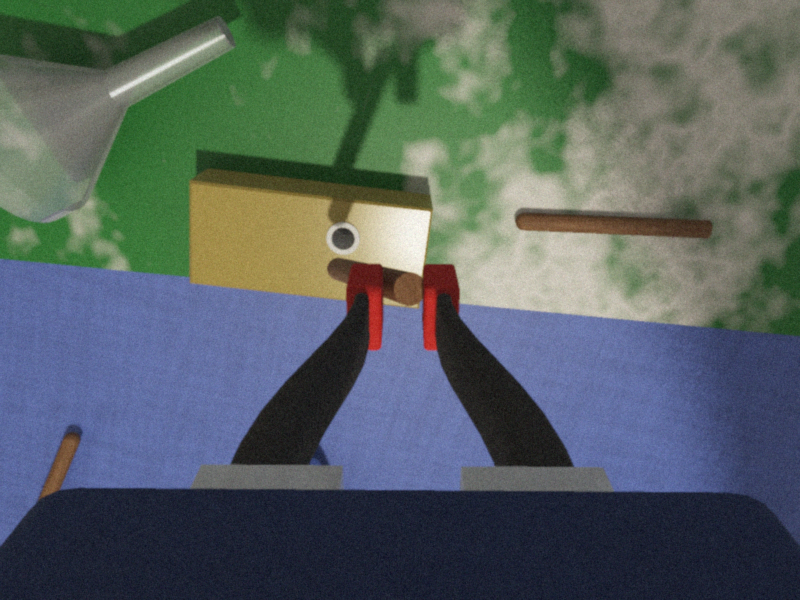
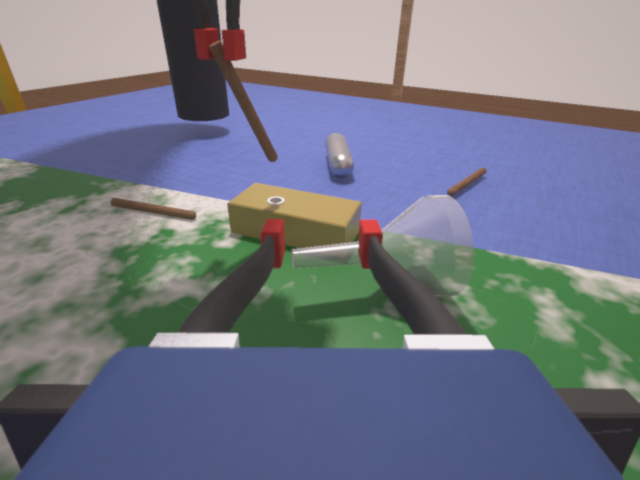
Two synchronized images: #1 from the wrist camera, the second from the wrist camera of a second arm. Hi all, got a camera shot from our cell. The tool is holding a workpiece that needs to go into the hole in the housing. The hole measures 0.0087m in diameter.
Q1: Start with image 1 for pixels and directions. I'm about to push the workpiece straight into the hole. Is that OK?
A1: Not yet. Swing the workpiece's back end 12° left and 20° farther from the camera, pivoting on its tip. Move the workpiece 0.7 mm left and 1.6 mm closer to the camera. Then slide it straight in.
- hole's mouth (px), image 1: (343,238)
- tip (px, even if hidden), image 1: (336,268)
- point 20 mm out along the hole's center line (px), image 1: (337,255)
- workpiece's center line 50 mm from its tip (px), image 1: (376,279)
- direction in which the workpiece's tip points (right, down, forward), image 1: [-0.30, -0.10, 0.95]
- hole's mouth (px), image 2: (275,200)
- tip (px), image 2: (274,161)
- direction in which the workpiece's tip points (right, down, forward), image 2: [0.34, 0.69, 0.64]
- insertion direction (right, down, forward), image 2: [-0.02, 0.85, 0.53]
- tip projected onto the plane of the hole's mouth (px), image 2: (276,199)
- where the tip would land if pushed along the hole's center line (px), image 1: (343,243)
